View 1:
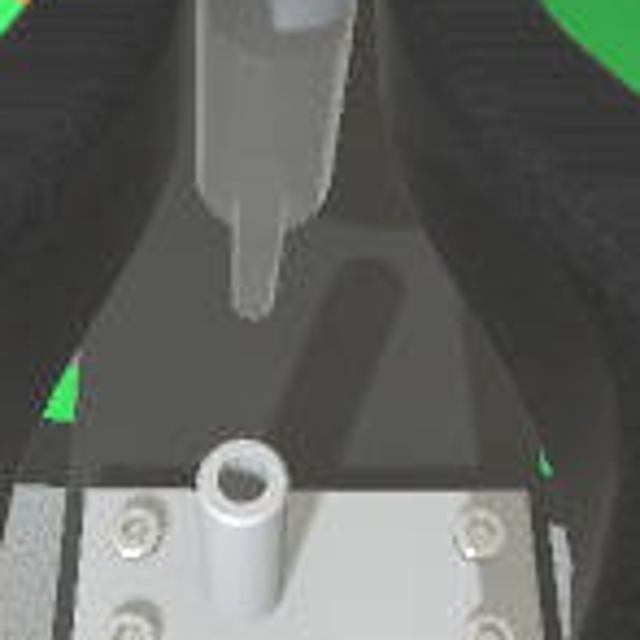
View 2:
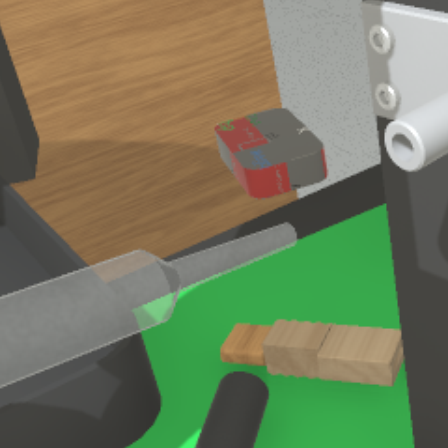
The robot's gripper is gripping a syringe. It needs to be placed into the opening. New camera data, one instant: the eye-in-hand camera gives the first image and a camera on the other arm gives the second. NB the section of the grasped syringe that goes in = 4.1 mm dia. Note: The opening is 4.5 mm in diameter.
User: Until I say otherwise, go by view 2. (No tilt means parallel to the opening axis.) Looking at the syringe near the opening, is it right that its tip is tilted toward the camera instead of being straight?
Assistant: No
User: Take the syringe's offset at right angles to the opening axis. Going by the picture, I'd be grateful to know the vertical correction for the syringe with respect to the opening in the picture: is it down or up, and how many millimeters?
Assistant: Up, 2.8 mm
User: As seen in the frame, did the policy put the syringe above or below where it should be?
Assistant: Below
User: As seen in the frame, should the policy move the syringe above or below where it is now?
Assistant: Above
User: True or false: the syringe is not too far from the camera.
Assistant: False
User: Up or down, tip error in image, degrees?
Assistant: Down 8°
